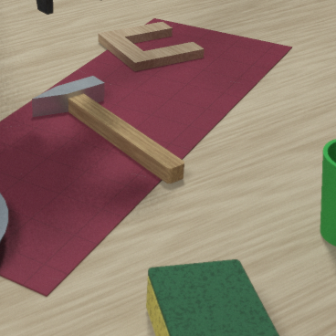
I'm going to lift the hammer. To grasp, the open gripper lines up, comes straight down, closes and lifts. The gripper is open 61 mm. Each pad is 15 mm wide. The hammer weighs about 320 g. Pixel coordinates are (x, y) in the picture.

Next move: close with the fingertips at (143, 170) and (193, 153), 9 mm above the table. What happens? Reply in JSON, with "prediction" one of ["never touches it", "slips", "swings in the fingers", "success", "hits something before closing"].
{"prediction": "swings in the fingers"}
